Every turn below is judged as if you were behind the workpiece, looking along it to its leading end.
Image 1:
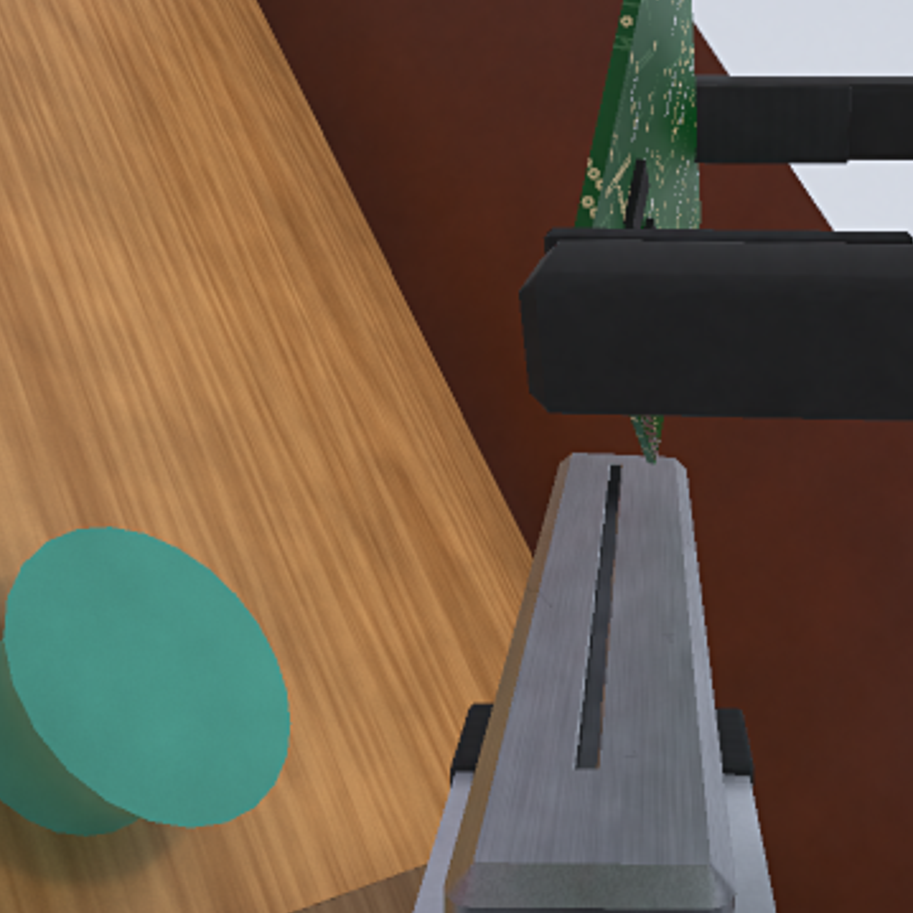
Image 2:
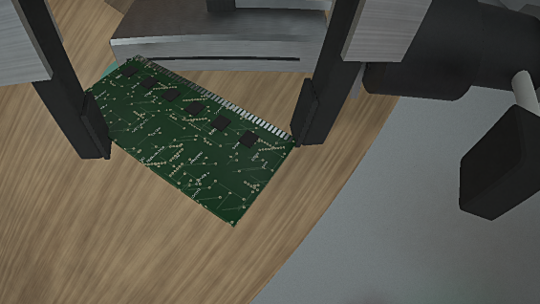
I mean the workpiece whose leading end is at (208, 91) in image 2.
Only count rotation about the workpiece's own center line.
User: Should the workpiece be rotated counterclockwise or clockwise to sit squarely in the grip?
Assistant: Counterclockwise
